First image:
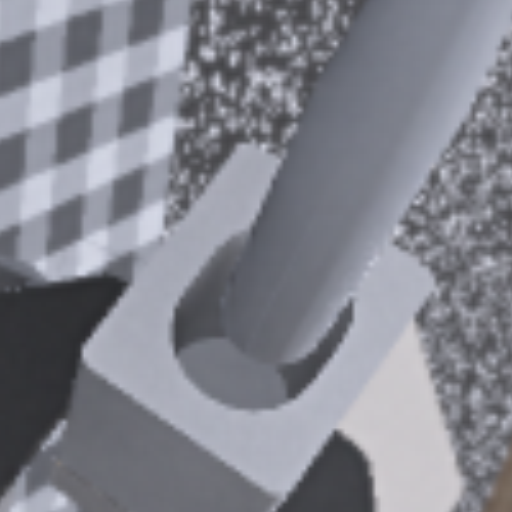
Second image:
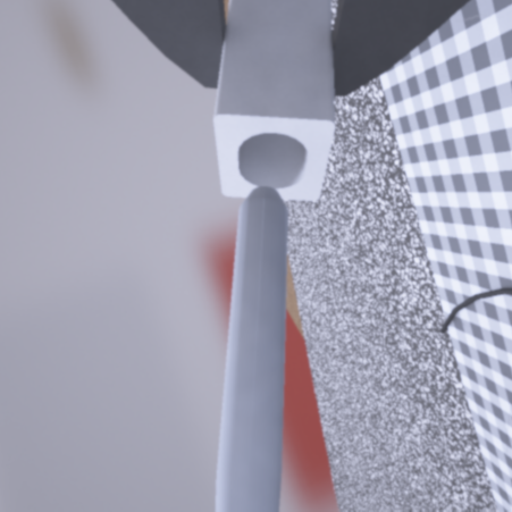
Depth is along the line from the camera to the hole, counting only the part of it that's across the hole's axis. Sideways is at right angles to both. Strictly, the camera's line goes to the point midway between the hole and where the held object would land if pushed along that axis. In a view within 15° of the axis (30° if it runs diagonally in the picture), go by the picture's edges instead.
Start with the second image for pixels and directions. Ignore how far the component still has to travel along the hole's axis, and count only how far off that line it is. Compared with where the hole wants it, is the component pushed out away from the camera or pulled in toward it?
Pulled in

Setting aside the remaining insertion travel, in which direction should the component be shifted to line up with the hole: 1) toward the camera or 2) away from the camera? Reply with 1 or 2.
2

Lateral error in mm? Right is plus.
-1.1 mm
